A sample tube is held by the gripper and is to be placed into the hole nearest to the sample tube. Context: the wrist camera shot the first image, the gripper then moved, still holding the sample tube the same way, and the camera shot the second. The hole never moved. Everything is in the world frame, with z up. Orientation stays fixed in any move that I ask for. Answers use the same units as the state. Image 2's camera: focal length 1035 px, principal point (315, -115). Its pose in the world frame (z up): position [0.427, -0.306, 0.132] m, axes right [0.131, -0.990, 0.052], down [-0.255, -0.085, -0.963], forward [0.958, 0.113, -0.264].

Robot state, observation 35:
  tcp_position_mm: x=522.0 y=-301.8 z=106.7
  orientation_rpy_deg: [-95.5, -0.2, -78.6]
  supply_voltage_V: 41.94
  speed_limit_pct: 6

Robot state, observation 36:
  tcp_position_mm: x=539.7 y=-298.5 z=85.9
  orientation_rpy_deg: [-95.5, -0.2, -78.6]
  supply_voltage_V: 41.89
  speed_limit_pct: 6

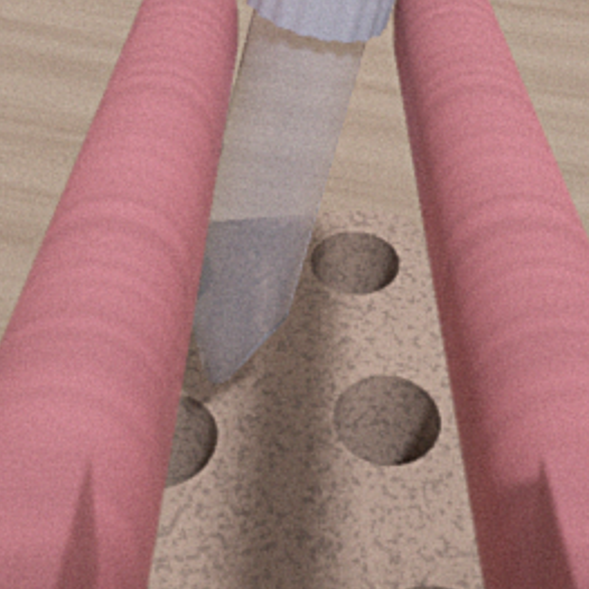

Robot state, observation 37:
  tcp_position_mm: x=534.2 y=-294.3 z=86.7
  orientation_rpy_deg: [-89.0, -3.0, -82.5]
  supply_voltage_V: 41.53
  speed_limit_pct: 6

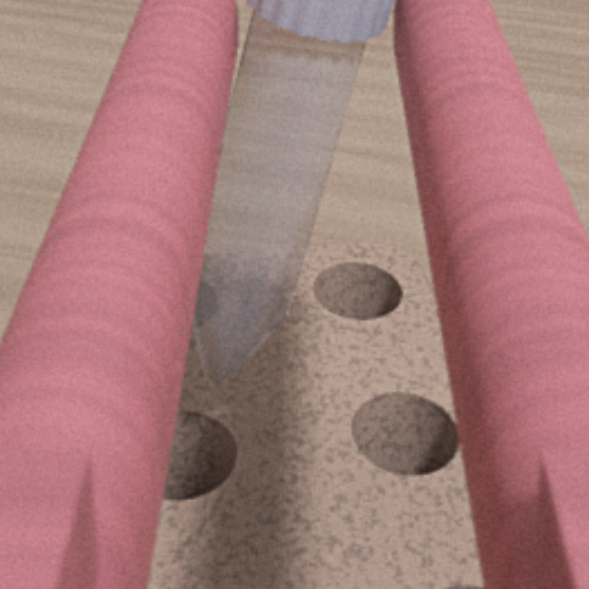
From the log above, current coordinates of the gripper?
x=534.2 y=-294.3 z=86.7
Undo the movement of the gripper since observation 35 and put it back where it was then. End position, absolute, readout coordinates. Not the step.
x=522.0 y=-301.8 z=106.7
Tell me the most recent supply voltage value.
41.53 V
